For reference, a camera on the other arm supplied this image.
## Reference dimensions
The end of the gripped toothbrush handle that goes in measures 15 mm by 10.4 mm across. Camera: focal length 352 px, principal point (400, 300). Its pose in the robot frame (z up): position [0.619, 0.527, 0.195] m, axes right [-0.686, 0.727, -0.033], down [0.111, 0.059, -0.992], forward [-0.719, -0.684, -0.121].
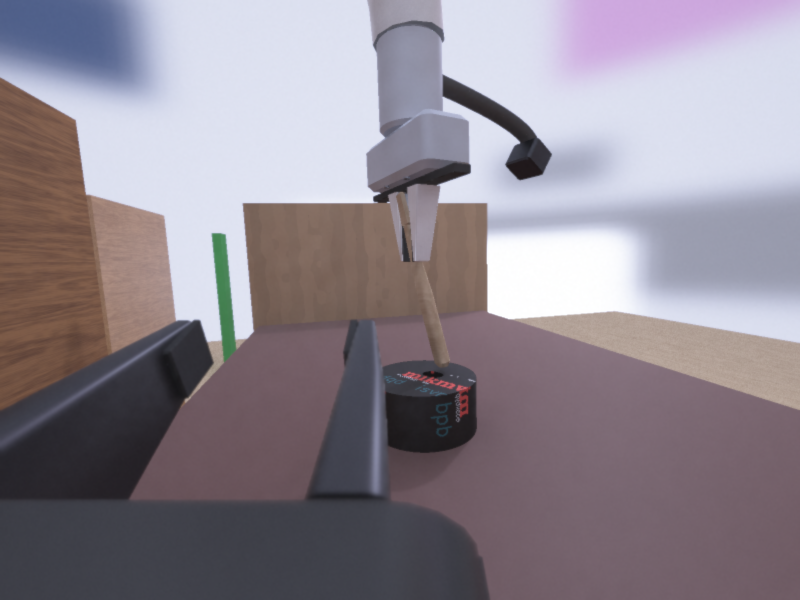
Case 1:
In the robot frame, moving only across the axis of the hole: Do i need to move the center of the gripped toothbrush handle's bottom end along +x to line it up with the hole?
yes

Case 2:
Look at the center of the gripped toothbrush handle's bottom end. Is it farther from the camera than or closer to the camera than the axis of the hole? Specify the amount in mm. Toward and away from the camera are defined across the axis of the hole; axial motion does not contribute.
Unclear from this view: somewhere between 8.0 mm farther and 18.0 mm farther. A closer look or another angle would help.

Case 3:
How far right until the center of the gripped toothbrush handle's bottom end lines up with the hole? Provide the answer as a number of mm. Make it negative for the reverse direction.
-8.7

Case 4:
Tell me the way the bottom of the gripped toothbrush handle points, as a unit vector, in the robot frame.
[-0.10, 0.22, -0.97]

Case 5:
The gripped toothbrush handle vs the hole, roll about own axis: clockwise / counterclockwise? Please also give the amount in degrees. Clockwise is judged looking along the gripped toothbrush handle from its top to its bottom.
clockwise, 19°

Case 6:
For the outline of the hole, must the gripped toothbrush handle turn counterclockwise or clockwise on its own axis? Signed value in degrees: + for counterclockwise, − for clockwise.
19

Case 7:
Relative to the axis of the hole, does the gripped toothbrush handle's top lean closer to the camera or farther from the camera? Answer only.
farther

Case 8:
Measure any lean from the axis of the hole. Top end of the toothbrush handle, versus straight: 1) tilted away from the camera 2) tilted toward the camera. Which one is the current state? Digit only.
1

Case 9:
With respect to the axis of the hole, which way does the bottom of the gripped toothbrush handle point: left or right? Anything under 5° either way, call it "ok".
right

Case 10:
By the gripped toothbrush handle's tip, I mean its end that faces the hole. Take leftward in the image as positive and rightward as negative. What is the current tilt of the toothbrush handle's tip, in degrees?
-13°

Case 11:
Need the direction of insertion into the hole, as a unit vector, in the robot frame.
[0.00, 0.00, -1.00]

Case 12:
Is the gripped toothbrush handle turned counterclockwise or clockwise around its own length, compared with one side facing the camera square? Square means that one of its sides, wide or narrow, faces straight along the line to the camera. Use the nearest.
counterclockwise

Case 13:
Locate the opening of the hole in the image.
(432, 374)

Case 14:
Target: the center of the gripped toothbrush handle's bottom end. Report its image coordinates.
(443, 366)

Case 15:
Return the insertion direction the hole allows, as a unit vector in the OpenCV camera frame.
[0.03, 0.99, 0.12]

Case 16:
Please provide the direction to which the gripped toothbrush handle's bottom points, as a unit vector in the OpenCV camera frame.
[0.25, 0.97, 0.04]

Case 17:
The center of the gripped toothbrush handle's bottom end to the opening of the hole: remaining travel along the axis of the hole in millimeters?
3.6 mm

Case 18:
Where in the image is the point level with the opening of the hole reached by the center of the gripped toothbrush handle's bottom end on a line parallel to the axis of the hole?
(443, 370)

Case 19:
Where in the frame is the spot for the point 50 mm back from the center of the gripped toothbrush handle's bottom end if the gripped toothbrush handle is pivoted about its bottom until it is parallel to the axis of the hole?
(442, 305)
